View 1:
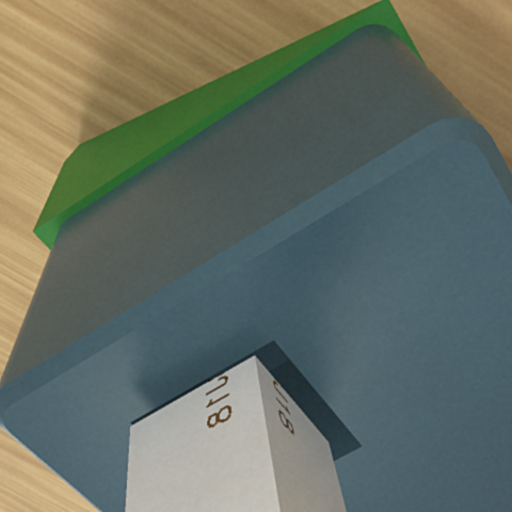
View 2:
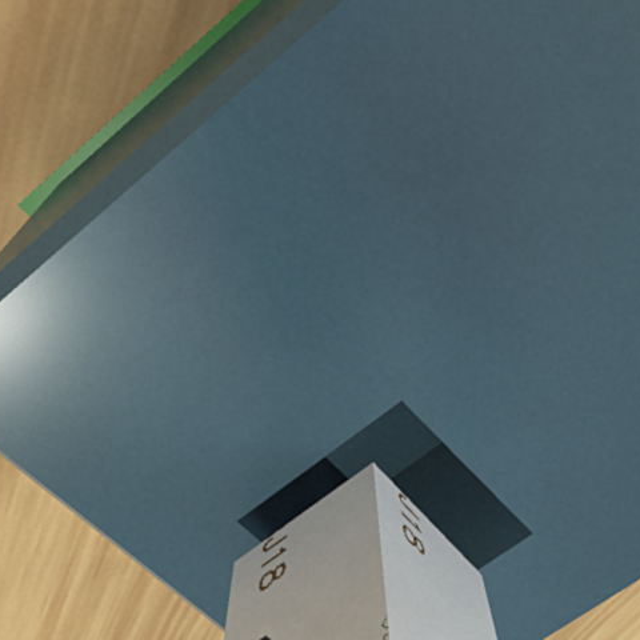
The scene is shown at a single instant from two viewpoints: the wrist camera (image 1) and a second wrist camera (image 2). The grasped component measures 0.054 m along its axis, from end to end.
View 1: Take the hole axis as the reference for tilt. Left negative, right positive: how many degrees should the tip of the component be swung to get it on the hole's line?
3°
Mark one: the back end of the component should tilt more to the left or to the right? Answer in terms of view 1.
left
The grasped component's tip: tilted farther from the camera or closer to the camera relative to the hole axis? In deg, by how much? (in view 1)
1 degree closer
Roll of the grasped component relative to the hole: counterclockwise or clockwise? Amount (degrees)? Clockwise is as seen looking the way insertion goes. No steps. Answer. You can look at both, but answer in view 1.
1 degree clockwise
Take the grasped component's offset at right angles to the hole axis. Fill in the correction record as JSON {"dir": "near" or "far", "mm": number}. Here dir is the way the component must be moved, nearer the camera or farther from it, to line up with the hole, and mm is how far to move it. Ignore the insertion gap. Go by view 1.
{"dir": "far", "mm": 3.2}
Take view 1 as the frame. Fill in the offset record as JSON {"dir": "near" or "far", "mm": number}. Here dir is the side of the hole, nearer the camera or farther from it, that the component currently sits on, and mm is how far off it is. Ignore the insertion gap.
{"dir": "near", "mm": 3.2}
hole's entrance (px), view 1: (249, 434)
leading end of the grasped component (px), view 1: (232, 433)
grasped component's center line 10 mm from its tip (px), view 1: (239, 499)
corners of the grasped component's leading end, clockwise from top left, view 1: (130, 425), (254, 354), (328, 440), (212, 503)
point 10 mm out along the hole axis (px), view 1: (253, 497)
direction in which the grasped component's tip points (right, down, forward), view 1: [-0.13, -0.48, 0.87]
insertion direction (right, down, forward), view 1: [-0.08, -0.46, 0.88]
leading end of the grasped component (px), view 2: (359, 567)
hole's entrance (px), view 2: (386, 527)
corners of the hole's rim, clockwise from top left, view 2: (236, 521), (401, 400), (533, 533), (373, 638)
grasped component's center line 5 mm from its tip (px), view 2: (361, 602)
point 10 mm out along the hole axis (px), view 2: (392, 600)
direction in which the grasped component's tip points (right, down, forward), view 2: [-0.06, -0.36, 0.93]
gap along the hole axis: 2.8 mm
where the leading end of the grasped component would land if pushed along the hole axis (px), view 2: (358, 547)
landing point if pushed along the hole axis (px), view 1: (231, 417)
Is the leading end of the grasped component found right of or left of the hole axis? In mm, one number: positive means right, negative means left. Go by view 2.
-3.0
